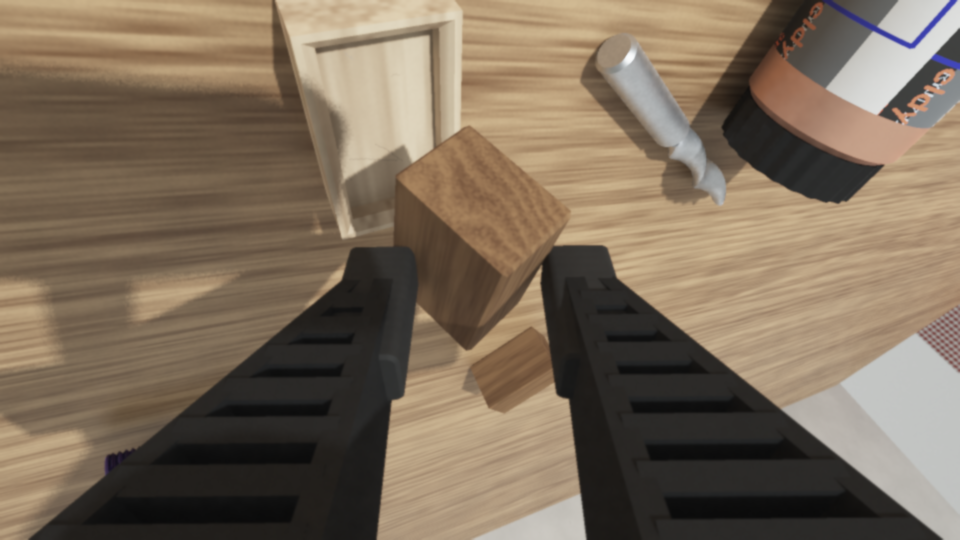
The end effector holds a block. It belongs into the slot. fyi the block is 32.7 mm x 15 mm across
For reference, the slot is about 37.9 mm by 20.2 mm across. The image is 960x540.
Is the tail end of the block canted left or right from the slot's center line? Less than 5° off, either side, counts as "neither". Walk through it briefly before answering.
Leading end at (423, 209)
20 mm back along its center line: (508, 287)
If it were straight, that would be at (467, 299)
The difference has a component of 43.8 px right
At about 6.35 px/mm, that's 43.8 / 6.35 = 6.9 mm
Its tail end leans asin(6.9 / 20) = 20° that way, so its leading end points left
So: right
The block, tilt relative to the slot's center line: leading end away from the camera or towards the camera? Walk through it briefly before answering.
If it were straight, the block would be seen about 48° from end-on
It's seen about 69° from end-on
Its tail end leans 69 - 48 = 21° away from the camera, so its leading end points towards the camera
So: towards
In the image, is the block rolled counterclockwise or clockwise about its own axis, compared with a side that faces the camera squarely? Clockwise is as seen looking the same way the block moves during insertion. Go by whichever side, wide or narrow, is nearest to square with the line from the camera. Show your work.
Across its leading end, its midline runs from (393, 232) to (451, 188)
Square to the camera, that would run from (396, 239) to (450, 180)
So it's rolled about 27° clockwise
So: clockwise
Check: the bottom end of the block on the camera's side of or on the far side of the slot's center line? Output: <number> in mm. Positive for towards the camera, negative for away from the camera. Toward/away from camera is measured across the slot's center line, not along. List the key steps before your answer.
Leading end at (423, 209), slot at (393, 142)
Gap along the axis ≈ 16.1 mm
Pushed straight in, it lands at (395, 152)
Its miss has a component of 10.0 px away from the camera
Scale that way ≈ 4.23 px/mm
Offset = 10.0 / 4.23 = 2.4 mm
So: -2.4
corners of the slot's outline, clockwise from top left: (317, 54), (443, 33), (445, 202), (355, 225)
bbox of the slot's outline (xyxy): [317, 33, 445, 225]
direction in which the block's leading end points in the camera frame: [-0.72, -0.66, 0.20]
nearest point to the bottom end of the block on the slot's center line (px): (422, 199)
